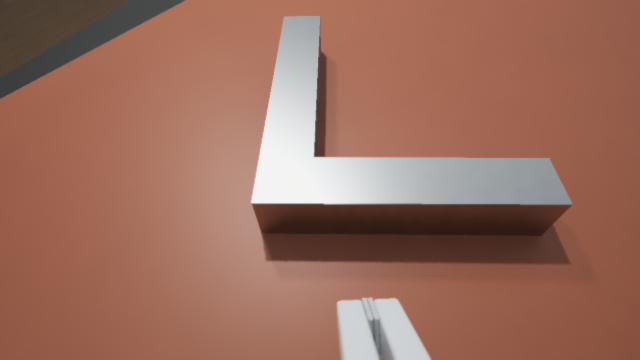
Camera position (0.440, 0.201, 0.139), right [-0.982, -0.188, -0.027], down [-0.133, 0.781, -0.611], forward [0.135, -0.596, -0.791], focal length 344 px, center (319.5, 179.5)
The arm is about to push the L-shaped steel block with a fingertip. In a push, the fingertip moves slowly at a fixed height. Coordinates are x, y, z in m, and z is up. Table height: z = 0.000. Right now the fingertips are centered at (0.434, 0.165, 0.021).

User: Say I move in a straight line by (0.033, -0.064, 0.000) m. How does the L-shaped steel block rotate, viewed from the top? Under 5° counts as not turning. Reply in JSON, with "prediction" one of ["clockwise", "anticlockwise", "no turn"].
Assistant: {"prediction": "clockwise"}

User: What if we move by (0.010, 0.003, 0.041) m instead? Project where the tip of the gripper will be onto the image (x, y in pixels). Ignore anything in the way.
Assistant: (339, 268)

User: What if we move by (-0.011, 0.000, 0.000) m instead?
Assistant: (402, 320)

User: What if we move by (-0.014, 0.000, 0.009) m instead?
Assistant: (416, 314)

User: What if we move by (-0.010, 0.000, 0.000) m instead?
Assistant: (397, 319)

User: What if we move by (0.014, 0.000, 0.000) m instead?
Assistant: (325, 306)

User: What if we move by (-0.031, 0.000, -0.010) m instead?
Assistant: (455, 339)
